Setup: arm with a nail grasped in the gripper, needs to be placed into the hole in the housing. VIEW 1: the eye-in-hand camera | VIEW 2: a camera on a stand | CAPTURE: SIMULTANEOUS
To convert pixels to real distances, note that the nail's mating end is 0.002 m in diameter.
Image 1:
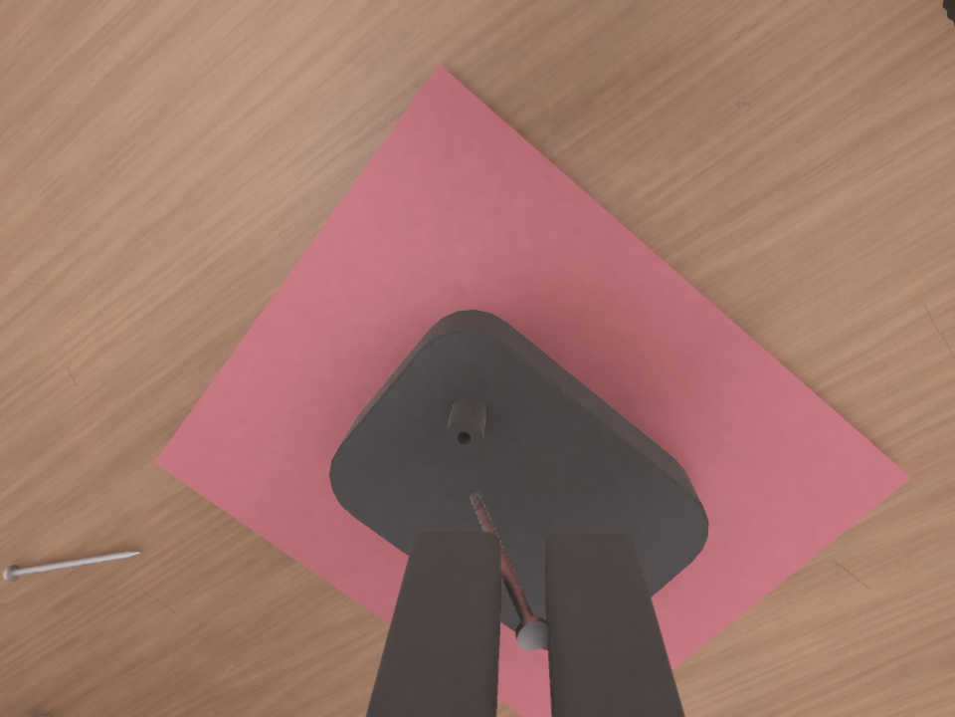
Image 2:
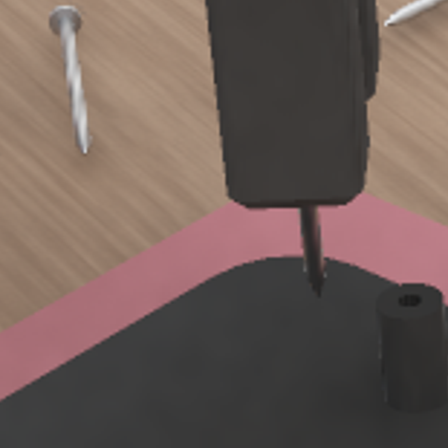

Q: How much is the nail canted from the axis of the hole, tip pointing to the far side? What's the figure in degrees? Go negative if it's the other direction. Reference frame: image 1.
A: 4

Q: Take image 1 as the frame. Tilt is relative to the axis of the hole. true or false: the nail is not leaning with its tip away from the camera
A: false

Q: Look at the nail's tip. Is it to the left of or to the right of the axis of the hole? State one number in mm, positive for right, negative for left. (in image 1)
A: 2.9

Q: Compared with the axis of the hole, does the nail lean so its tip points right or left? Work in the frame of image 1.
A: left

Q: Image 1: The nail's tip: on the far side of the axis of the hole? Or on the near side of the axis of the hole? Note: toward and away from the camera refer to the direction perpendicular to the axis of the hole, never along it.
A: far side

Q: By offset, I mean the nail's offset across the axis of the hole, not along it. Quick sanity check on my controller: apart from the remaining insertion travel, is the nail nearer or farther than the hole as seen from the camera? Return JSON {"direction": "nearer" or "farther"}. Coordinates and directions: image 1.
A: {"direction": "farther"}
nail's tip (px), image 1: (471, 488)
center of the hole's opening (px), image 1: (463, 438)
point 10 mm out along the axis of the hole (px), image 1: (458, 465)
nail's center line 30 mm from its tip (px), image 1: (516, 593)
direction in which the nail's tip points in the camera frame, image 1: [-0.21, -0.29, 0.93]
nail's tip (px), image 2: (318, 296)
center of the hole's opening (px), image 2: (409, 300)
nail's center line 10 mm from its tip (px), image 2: (310, 228)
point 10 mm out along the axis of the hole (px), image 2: (402, 216)
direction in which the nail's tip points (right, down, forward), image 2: [0.05, 0.70, 0.71]
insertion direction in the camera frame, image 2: [0.06, 0.87, 0.49]
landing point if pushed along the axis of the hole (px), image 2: (320, 310)
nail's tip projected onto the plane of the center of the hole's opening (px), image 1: (472, 483)
